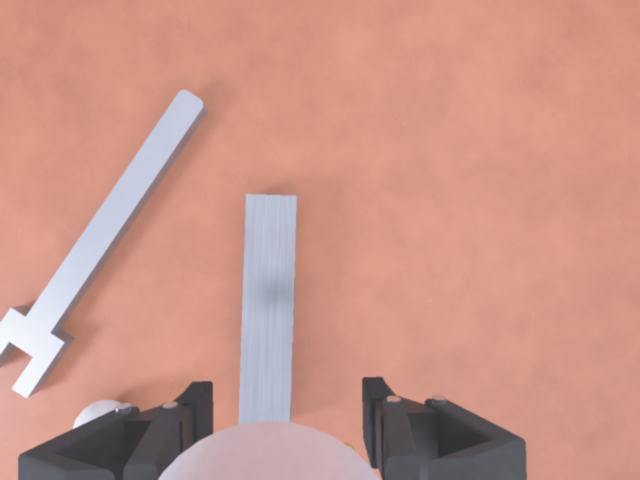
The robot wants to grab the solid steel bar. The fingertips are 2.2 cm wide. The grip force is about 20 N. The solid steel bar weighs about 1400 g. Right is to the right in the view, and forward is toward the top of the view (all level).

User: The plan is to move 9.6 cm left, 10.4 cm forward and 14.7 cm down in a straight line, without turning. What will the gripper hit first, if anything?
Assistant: Nothing
